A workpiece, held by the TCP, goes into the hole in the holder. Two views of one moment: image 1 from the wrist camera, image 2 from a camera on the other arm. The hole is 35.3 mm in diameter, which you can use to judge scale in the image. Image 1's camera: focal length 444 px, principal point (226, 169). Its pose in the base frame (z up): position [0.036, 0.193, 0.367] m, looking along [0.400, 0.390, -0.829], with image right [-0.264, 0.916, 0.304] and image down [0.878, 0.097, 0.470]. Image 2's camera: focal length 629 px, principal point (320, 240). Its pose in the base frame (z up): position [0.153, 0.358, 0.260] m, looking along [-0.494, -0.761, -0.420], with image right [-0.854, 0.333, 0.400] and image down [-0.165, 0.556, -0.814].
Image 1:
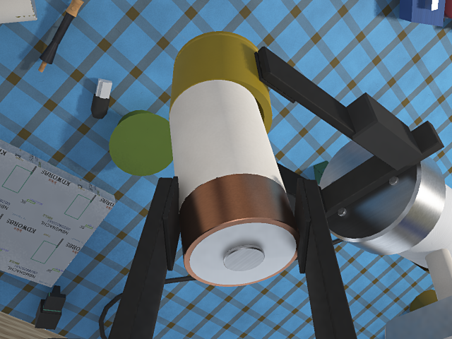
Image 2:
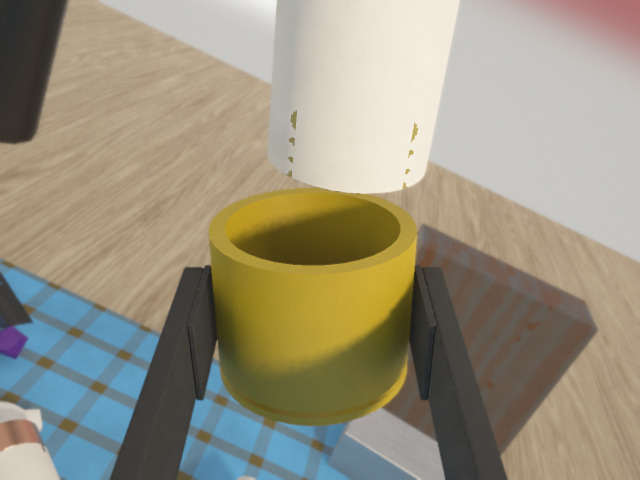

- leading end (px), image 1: (214, 116)
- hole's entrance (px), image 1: (220, 121)
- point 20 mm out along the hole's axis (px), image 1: (221, 156)
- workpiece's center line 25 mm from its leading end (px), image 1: (224, 164)
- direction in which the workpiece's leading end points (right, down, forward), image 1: [-0.15, -0.71, 0.69]
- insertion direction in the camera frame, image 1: [-0.03, -0.73, 0.68]
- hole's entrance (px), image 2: (312, 224)
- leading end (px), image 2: (346, 159)
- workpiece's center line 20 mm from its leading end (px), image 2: (358, 63)
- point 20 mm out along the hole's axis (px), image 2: (312, 127)
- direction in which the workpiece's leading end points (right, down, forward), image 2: [-0.10, 0.86, 0.50]
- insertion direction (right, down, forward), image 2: [0.00, 0.90, 0.43]
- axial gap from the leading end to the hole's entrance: 11 mm
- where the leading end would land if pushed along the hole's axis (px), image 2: (345, 206)
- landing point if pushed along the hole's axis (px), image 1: (213, 98)
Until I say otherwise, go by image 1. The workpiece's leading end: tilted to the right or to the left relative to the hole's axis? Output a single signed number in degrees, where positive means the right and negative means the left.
-7.2
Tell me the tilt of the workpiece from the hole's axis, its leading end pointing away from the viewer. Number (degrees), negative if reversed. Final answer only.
+1.0
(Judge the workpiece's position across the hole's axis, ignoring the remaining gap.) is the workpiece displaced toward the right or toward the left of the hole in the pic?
toward the left
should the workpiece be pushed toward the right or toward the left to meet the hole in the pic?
toward the right
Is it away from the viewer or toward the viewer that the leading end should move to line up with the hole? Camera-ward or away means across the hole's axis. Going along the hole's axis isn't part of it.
away
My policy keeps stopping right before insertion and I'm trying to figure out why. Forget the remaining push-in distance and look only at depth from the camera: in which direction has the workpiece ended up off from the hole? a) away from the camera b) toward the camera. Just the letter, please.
b
